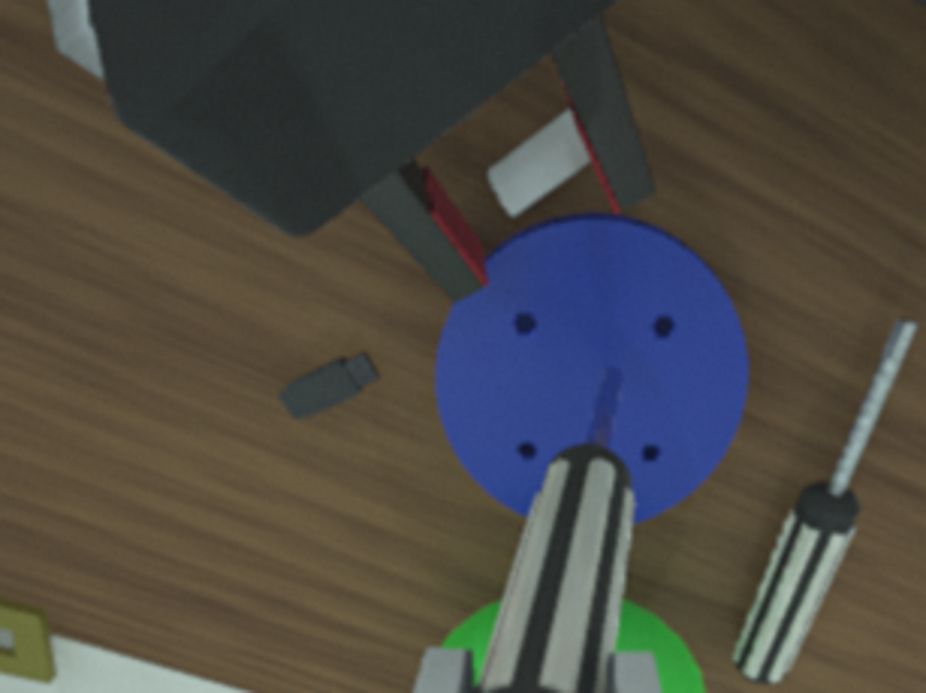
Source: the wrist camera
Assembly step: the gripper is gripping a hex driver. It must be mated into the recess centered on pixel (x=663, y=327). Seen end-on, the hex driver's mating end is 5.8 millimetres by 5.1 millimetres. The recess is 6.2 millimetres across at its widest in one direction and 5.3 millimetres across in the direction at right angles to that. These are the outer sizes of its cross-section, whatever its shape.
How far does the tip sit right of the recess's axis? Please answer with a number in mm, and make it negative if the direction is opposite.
-16
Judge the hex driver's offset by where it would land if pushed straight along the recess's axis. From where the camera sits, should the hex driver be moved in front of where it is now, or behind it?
in front
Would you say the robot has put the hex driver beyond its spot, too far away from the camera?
Yes
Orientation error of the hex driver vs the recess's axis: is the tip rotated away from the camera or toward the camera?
toward
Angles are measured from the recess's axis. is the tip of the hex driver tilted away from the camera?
no
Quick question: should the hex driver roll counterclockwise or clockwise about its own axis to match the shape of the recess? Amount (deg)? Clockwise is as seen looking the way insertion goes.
Hard to tell from this view: probably between 15 deg clockwise and 18 deg counterclockwise. I'd look again from closer, or from another side.
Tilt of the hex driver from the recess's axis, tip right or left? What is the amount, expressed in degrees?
right, 8 deg
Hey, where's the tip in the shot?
(612,375)
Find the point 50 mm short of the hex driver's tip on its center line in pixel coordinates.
(590,473)
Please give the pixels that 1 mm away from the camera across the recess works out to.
3.8
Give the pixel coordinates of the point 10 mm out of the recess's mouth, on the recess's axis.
(667,339)
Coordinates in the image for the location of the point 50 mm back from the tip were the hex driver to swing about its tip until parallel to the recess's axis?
(621,459)
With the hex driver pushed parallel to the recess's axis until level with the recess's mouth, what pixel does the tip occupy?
(611,363)
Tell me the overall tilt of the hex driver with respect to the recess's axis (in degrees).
9 deg
